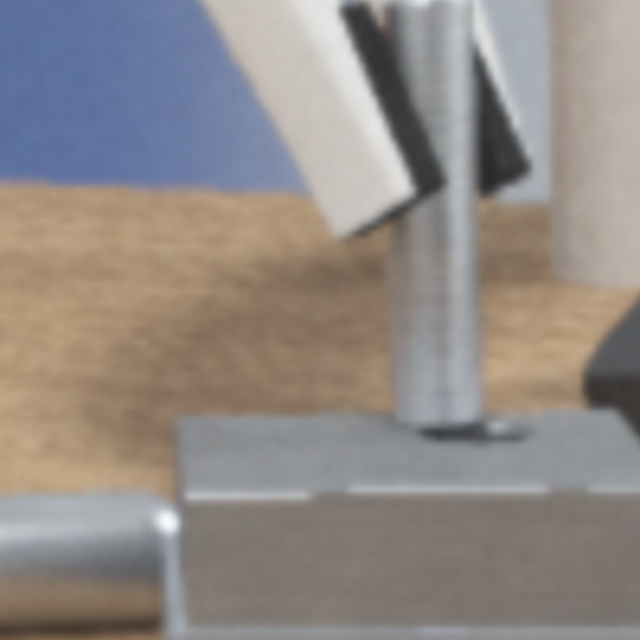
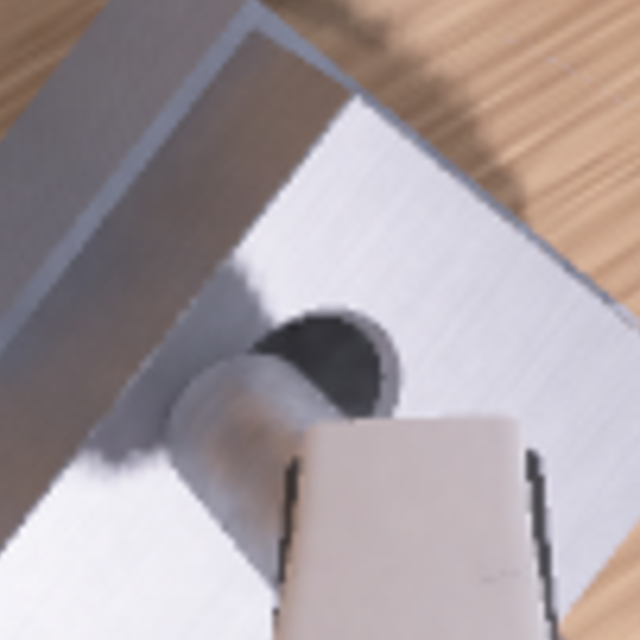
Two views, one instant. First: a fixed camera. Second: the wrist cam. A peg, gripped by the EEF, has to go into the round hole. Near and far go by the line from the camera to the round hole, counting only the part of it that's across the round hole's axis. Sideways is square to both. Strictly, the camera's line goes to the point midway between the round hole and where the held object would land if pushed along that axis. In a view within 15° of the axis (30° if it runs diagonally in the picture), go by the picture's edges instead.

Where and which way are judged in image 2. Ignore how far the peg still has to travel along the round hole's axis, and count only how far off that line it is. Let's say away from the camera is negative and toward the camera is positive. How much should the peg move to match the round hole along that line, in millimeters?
-5.7 mm
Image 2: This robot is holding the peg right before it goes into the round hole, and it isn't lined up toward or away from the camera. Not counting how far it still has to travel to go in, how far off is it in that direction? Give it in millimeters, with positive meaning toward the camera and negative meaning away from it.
+5.7 mm
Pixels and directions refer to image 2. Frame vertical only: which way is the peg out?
Toward the bottom
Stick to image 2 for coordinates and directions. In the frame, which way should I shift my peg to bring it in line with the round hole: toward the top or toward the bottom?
top
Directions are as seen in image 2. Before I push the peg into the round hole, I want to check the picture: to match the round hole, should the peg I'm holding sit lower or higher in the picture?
higher
